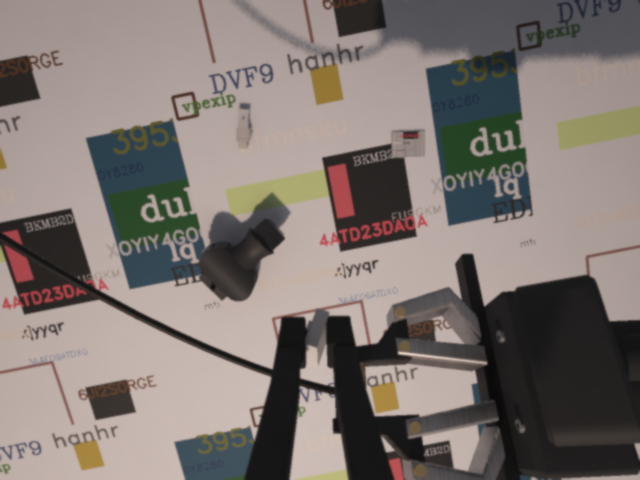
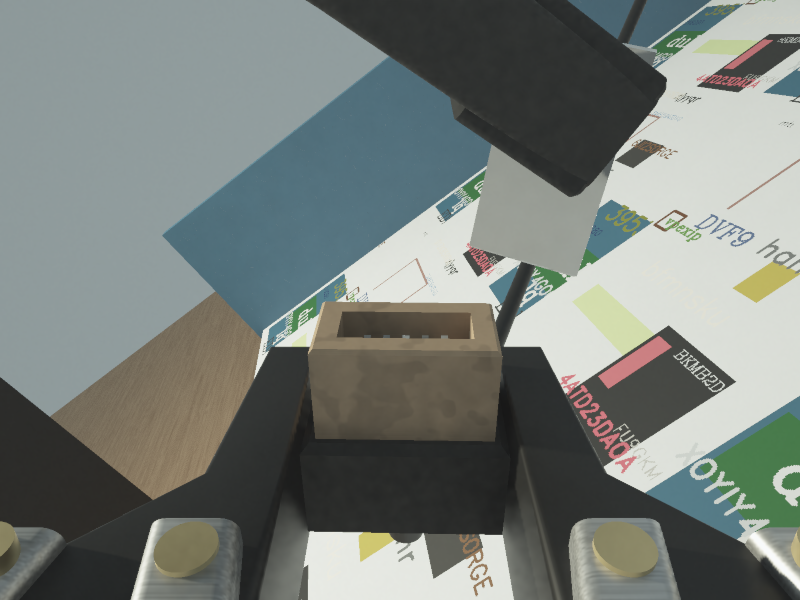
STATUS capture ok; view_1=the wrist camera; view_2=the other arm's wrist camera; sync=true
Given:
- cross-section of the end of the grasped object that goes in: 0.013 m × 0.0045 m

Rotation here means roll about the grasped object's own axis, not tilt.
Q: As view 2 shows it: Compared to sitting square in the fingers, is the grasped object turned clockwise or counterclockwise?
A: clockwise
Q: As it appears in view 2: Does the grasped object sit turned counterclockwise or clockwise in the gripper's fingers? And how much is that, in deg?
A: clockwise, 20 deg
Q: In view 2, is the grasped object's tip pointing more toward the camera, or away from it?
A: away
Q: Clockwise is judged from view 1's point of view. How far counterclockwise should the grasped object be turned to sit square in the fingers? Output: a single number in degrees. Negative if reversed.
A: 20
